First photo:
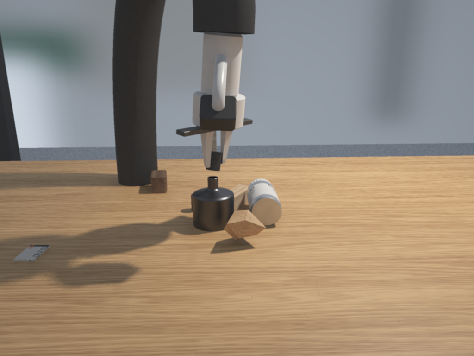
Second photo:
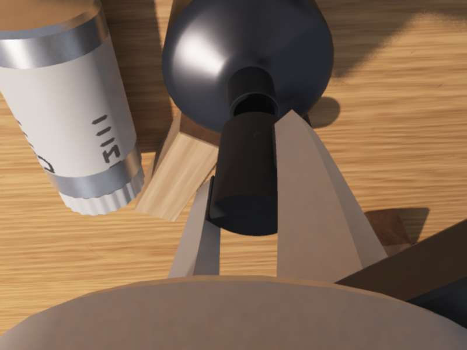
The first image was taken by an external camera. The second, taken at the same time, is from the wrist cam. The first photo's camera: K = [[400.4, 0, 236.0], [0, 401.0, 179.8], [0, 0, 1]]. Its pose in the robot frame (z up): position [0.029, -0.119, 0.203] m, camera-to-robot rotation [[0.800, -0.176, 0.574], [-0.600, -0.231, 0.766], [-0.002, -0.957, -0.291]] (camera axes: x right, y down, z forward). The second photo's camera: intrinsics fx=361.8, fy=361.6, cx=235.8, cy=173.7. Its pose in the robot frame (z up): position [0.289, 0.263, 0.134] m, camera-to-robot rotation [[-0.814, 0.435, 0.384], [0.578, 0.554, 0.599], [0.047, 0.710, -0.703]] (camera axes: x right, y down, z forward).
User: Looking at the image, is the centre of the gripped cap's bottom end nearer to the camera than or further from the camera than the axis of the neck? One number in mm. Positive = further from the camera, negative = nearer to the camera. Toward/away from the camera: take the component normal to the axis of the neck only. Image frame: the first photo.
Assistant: 0
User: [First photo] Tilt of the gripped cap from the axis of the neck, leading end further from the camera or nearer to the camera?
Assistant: Nearer
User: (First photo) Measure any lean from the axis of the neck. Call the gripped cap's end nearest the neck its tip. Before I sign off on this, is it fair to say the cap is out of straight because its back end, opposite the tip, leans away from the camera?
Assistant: Yes
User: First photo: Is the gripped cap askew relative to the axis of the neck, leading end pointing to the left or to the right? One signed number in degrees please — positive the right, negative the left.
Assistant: -8
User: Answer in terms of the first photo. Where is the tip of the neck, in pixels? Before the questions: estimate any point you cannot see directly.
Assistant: (212, 177)
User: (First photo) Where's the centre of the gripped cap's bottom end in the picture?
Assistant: (212, 169)
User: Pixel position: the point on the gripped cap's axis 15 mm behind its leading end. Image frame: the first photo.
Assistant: (214, 158)
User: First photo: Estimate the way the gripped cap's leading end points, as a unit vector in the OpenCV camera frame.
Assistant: [-0.12, 0.98, 0.13]
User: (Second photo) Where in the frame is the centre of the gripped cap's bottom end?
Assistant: (256, 137)
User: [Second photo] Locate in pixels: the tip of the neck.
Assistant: (254, 114)
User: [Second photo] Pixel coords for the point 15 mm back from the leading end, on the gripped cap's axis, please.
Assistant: (253, 182)
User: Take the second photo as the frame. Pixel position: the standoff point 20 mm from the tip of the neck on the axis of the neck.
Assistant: (260, 161)
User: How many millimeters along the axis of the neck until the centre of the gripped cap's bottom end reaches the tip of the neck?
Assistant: 11 mm
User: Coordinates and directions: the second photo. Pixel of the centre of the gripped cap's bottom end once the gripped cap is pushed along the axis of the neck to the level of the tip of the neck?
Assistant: (253, 114)
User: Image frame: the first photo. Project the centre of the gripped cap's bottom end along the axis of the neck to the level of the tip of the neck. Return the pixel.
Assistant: (212, 177)
